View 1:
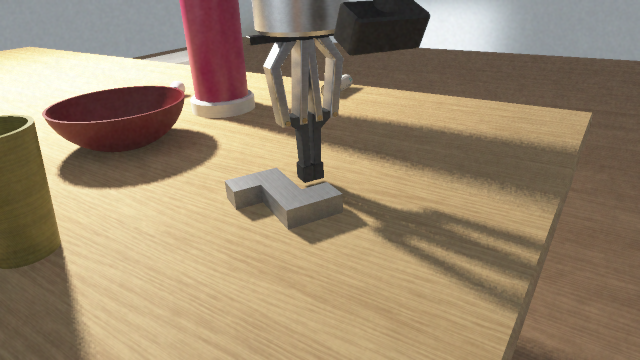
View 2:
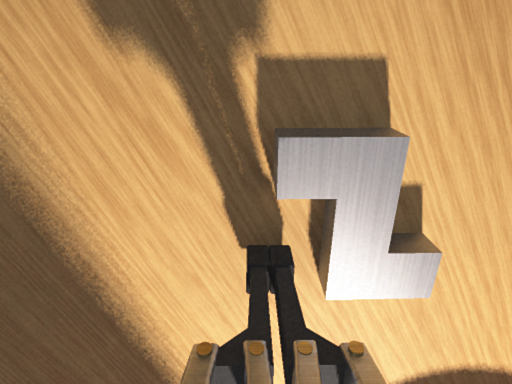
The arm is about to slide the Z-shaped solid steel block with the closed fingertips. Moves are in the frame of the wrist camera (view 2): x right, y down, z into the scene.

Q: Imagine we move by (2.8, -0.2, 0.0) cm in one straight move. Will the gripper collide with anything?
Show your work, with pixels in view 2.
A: Path of the gripper's tip: (268, 258) to (327, 254)
Height above the table: 0.6 cm to 0.6 cm
After 1.6 cm, a finger hits the Z-shaped solid steel block at (330, 258).
Answer: Yes.

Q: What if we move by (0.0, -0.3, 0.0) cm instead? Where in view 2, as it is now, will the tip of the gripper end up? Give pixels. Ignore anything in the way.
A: (268, 252)

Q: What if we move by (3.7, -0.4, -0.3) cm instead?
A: (349, 251)

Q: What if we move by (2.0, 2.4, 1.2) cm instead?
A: (305, 299)

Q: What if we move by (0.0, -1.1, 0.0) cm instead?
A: (268, 234)

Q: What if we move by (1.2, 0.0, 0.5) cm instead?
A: (291, 256)
